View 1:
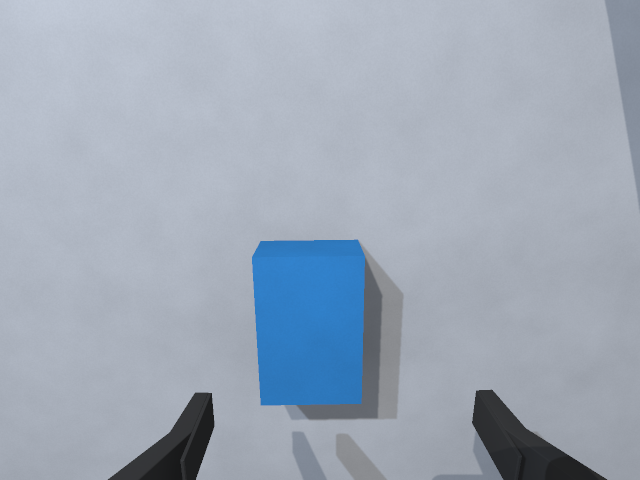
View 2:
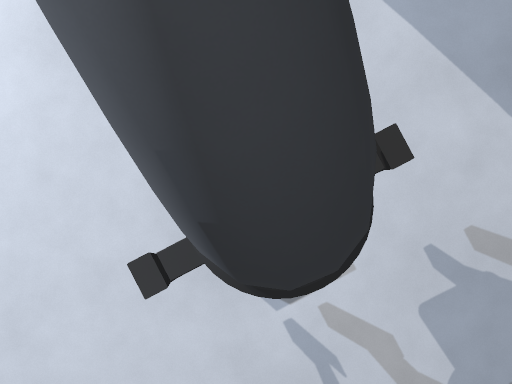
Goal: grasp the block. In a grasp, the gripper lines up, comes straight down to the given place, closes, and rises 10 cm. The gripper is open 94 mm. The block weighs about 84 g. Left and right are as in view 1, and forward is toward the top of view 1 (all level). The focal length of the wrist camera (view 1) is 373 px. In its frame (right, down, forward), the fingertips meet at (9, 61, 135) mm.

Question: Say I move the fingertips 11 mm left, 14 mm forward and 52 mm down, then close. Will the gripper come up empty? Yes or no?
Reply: No

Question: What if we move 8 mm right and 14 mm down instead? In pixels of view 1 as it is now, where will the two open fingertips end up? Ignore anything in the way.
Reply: (243, 384) and (479, 382)

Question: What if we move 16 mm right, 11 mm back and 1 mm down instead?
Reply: (259, 432) and (511, 429)

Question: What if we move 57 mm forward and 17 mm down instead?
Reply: (214, 243) and (471, 242)
